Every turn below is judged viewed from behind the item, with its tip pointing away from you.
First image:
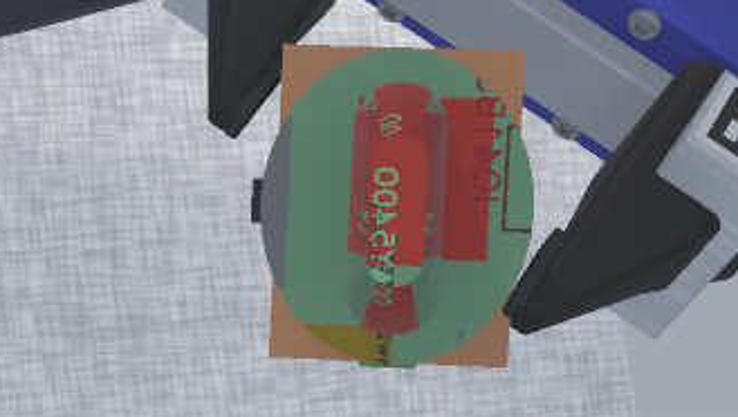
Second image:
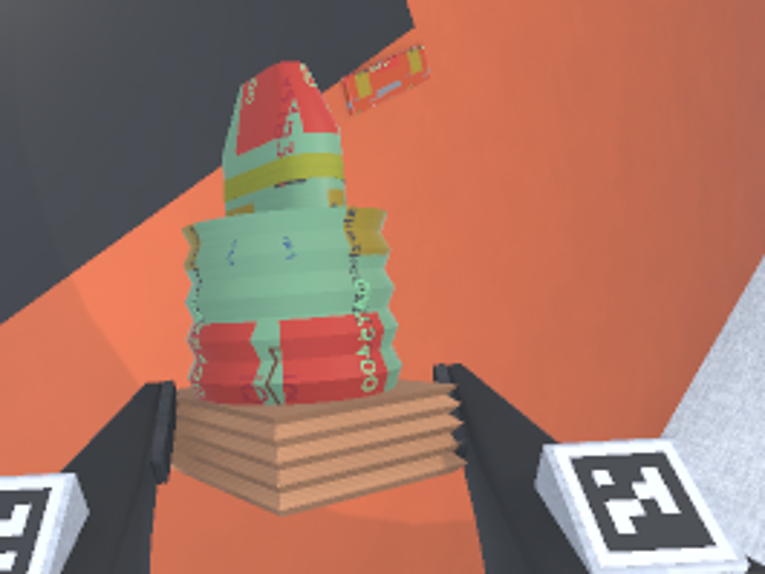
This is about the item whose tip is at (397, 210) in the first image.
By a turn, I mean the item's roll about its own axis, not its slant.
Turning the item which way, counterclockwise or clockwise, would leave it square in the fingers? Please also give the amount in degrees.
Counterclockwise, 32°
